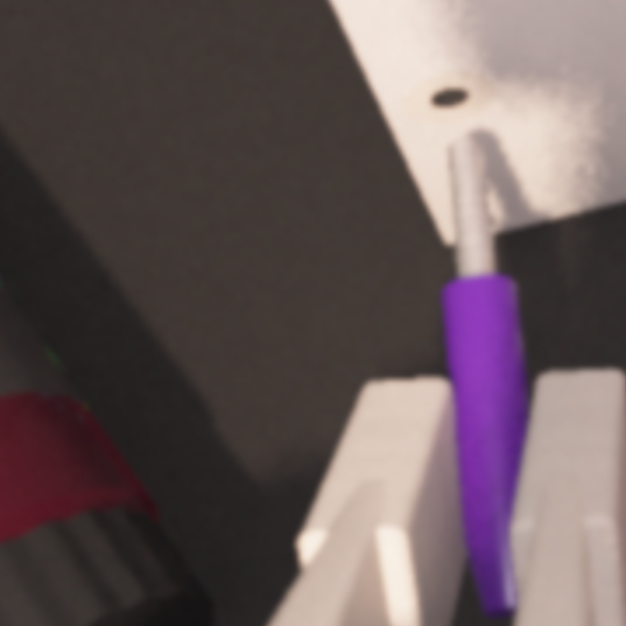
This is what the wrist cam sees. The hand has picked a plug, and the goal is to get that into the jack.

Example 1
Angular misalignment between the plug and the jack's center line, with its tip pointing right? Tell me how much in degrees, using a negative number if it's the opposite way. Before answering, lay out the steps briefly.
Tip at (464, 143)
50 mm back along its center line: (510, 598)
If it were straight, that would be at (557, 588)
The difference has a component of 47.6 px left
At about 10.74 px/mm, that's 47.6 / 10.74 = 4.4 mm
Its tail end leans asin(4.4 / 50) = 5° that way, so its tip points right
=> 5
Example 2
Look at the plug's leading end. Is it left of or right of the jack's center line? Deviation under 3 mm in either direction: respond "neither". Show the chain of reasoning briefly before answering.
Tip at (464, 143), jack at (449, 97)
Gap along the axis ≈ 6.5 mm
Pushed straight in, it lands at (454, 95)
Its miss has a component of 4.9 px right
Scale that way ≈ 8.84 px/mm
Offset = 4.9 / 8.84 = 0.6 mm
=> neither
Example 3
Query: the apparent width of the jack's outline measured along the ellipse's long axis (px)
41
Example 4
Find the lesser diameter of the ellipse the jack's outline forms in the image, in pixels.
21
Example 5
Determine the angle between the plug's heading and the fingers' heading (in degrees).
42
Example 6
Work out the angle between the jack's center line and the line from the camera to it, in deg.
58
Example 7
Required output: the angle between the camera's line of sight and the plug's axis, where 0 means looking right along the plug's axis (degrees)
60
